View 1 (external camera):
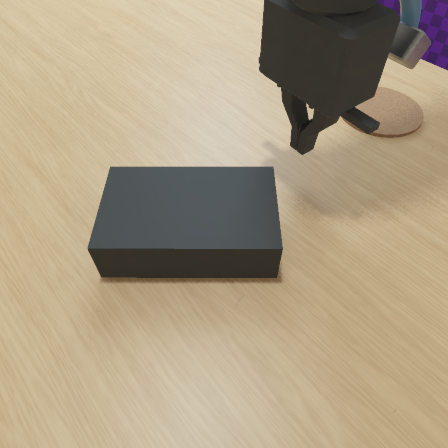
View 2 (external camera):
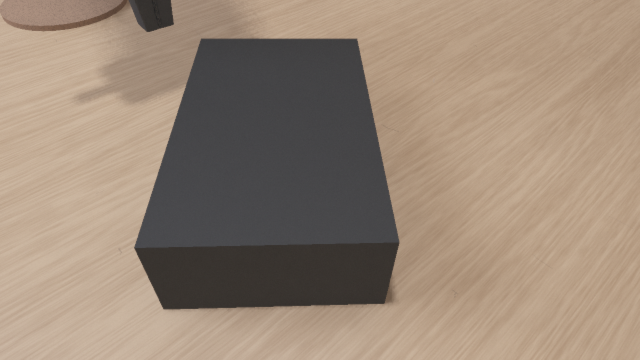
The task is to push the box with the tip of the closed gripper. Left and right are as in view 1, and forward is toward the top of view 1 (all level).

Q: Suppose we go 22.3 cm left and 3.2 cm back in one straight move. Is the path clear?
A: No.
